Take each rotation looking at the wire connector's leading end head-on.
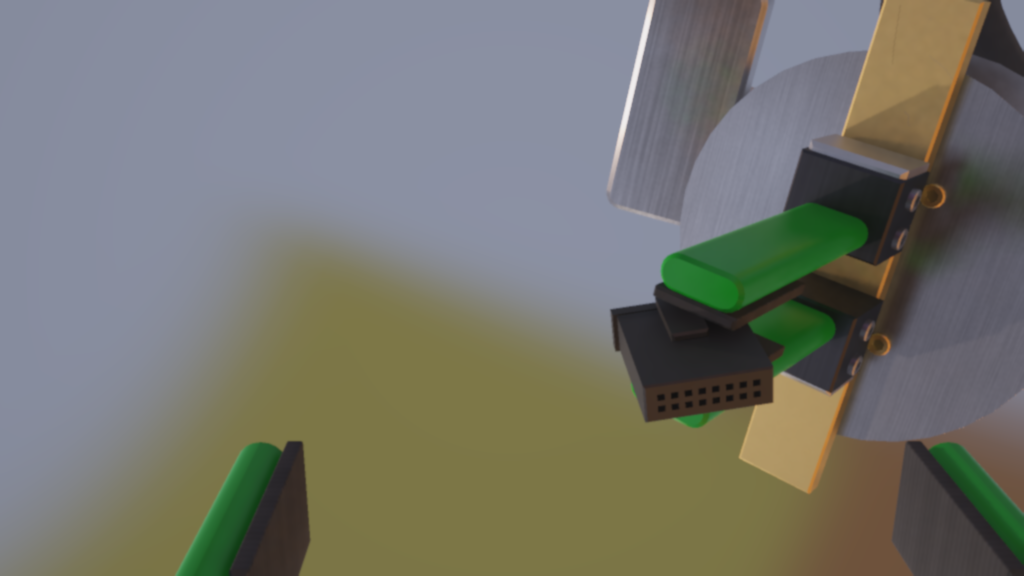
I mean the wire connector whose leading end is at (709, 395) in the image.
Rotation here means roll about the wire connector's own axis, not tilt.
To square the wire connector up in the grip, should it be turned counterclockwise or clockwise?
Clockwise
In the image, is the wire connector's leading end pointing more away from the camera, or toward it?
Toward
